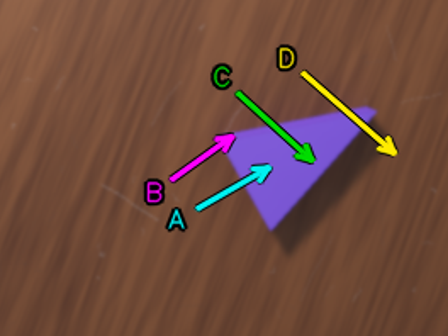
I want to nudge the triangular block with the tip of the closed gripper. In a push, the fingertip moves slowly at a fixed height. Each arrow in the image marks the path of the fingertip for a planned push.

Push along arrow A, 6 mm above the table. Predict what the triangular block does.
It slides along with almost no turn.
